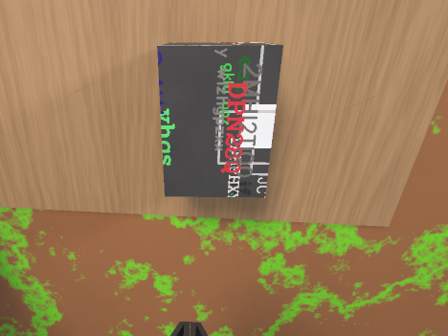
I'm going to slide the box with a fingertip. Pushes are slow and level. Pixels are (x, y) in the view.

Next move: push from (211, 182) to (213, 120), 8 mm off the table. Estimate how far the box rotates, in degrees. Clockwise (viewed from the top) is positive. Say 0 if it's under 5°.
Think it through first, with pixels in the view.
In the view, it goes mostly up.
The center of mass is at (214, 116). Projected to the push's height, it's at (213, 108).
The push's line passes through the center of mass.
Pushing up, through the center of mass, slides it with almost no turn.
Answer: 0
